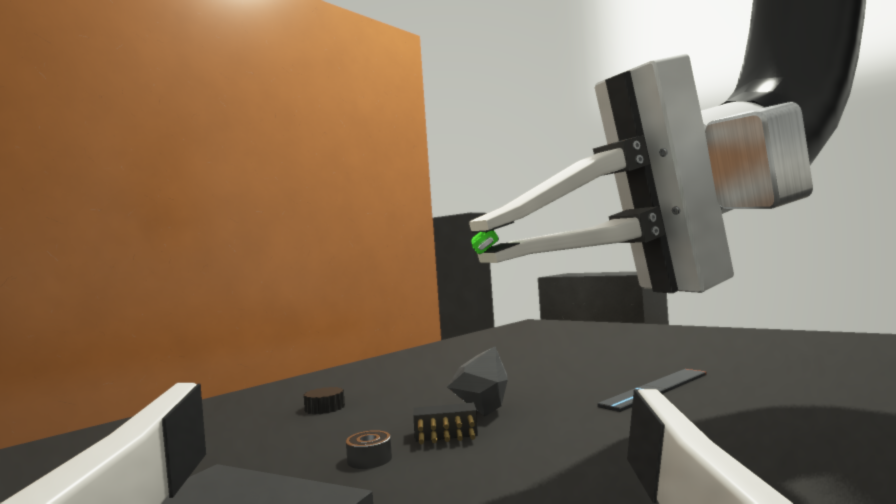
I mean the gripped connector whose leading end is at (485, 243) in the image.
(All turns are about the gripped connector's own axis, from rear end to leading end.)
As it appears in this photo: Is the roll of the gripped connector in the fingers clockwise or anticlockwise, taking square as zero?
anticlockwise
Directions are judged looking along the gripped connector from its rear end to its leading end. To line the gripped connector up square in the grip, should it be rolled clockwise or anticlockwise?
anticlockwise
